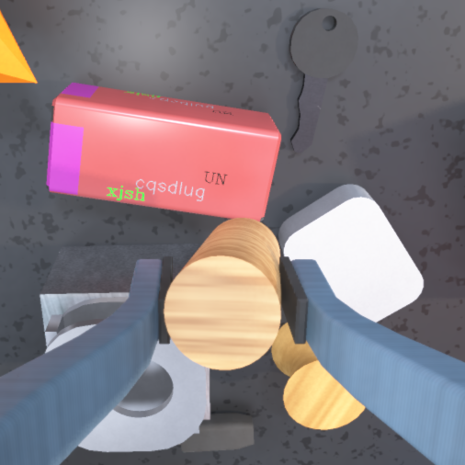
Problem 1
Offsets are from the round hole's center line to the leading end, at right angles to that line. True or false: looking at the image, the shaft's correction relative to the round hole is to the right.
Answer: False

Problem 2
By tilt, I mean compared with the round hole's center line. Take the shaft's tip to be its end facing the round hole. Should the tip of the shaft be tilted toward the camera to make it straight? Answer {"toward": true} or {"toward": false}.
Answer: {"toward": true}

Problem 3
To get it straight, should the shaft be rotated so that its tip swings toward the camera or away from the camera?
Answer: Toward the camera

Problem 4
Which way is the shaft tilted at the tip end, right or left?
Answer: Right

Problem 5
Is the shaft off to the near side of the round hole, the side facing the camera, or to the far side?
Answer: near
